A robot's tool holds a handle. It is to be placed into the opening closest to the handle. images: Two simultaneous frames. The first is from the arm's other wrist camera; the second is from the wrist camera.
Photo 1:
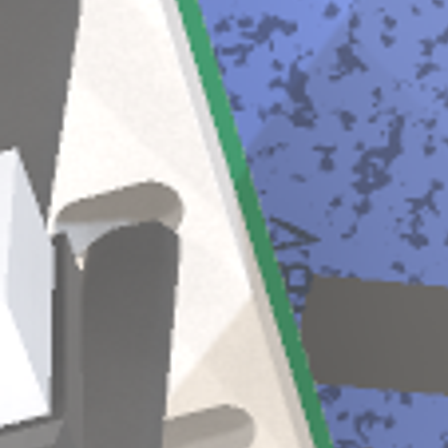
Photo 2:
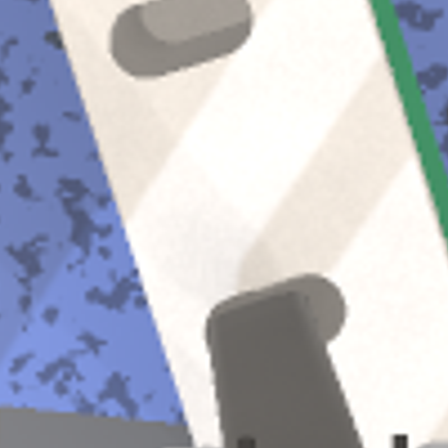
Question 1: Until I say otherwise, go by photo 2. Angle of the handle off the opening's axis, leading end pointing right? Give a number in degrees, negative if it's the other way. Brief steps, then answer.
Leading end at x=256, y=311
30 mm back along its center line: x=277, y=391
If it were straight, that would be at x=244, y=393
The difference has a component of 32.1 px right
At about 9.83 px/mm, that's 32.1 / 9.83 = 3.3 mm
Its tail end leans asin(3.3 / 30) = 6° that way, so its leading end points left
So: -6
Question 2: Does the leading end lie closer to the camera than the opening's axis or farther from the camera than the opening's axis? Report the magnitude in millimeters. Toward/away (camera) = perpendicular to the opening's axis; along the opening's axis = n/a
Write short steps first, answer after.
Photo 2: leading end at x=256, y=311, opening at x=275, y=321
Photo 1: leading end at x=135, y=232, opening at x=118, y=220
Let g be the gap along the axis, d the offset away from photo 2's camera, and s the offset to the right in photo 2
s ≈ -2.4 mm
In photo 2 it looks -1.0 mm out along the axis: 0.28 g + 0.96 d + 0.02 s = -1.0
In photo 1 it looks 1.7 mm out along the axis: 0.49 g - 0.86 d - 0.16 s = 1.7
Solving: g = 0.6 mm, d = -1.2 mm
So: 1.2 mm closer
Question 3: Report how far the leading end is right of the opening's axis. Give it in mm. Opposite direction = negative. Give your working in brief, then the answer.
Leading end at x=256, y=311, opening at x=275, y=321
Gap along the axis ≈ 0.6 mm
Pushed straight in, it lands at x=256, y=309
Its miss has a component of 19.9 px left
Scale that way ≈ 8.39 px/mm
Offset = 19.9 / 8.39 = 2.4 mm
So: -2.4
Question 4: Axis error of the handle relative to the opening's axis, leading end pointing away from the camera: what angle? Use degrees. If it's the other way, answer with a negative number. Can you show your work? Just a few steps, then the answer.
Leading end at x=256, y=311
30 mm back along its center line: x=277, y=391
If it were straight, that would be at x=244, y=393
The difference has a component of 4.8 px closer to the camera
At about 9.69 px/mm, that's 4.8 / 9.69 = 0.5 mm
Its tail end leans asin(0.5 / 30) = 1° that way, so its leading end points farther from the camera
So: 1
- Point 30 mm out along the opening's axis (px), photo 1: x=125, y=352
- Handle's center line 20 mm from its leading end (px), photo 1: x=123, y=316
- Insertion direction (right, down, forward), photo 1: [-0.02, -0.41, 0.91]
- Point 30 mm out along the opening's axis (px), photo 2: x=266, y=405
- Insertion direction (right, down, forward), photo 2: [-0.02, -0.05, 1.00]
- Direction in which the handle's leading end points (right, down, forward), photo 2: [-0.13, -0.05, 0.99]
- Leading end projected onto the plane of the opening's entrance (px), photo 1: x=135, y=230
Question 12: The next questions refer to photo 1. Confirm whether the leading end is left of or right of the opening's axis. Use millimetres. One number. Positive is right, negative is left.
2.1
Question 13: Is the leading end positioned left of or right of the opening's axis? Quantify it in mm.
2.1 mm right
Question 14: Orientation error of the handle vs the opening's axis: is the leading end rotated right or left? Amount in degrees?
6° right
